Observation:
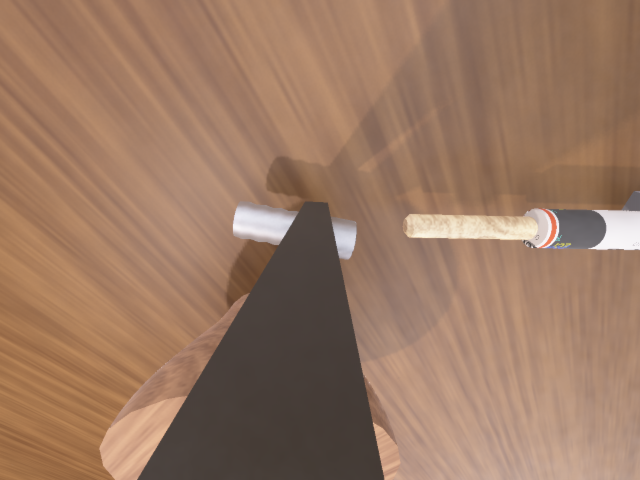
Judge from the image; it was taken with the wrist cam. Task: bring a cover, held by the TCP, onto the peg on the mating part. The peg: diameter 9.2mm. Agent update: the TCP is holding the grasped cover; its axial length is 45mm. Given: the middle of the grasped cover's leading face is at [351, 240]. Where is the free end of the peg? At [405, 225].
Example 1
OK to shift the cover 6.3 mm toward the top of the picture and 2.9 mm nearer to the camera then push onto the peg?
Not yet. Swing the cover's back end 10 deg toward the bottom of the picture and 4 deg further from the camera, pivoting on its leading end. Then make that move, and push it straight on.

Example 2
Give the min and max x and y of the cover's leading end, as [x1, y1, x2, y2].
[345, 221, 357, 259]

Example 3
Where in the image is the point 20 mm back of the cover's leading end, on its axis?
[301, 231]

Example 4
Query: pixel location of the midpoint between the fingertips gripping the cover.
[315, 228]

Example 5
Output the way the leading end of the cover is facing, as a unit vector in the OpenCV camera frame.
[0.98, 0.18, 0.12]

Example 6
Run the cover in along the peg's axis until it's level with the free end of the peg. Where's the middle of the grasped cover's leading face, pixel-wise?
[402, 241]

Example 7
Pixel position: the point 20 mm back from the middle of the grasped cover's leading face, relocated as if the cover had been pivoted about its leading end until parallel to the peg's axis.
[301, 239]
